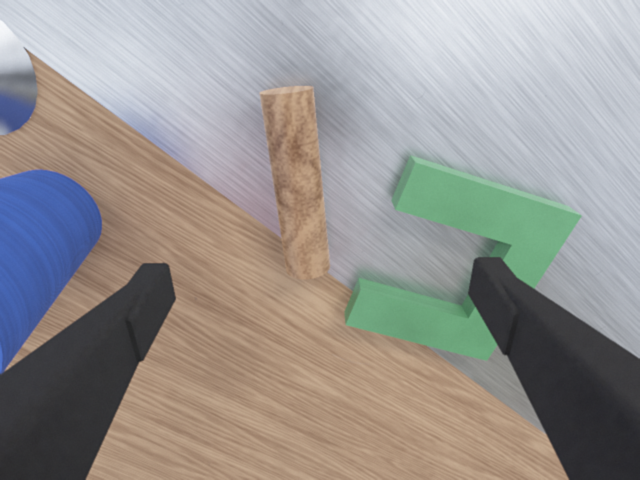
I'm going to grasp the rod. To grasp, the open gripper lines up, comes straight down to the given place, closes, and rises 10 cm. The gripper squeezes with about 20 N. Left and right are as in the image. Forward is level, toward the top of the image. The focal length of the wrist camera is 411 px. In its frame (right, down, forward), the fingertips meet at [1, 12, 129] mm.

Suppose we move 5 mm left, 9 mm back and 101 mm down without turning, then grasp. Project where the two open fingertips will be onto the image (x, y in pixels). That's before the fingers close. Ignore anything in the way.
[224, 196] and [396, 193]

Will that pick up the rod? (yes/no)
no

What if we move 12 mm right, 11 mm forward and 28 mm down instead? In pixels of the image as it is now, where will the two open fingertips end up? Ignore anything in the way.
[226, 215] and [484, 210]

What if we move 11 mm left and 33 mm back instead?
[156, 362] and [422, 358]

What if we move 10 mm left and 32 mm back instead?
[160, 359] and [427, 355]

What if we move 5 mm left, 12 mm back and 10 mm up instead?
[154, 332] and [459, 326]

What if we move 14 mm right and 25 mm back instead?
[225, 343] and [498, 338]

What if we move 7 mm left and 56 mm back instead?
[178, 409] and [426, 405]

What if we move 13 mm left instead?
[130, 281] and [427, 276]
